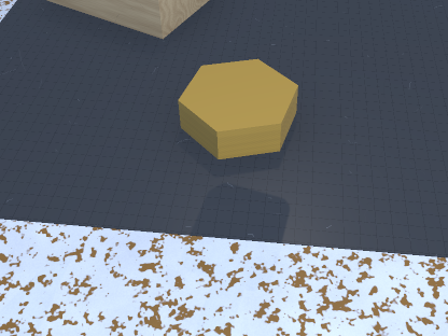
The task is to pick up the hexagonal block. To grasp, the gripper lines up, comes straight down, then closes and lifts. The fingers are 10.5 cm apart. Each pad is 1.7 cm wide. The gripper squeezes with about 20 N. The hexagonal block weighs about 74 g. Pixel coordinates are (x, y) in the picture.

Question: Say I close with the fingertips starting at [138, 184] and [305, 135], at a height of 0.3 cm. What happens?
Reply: It slips out as the fingers close.
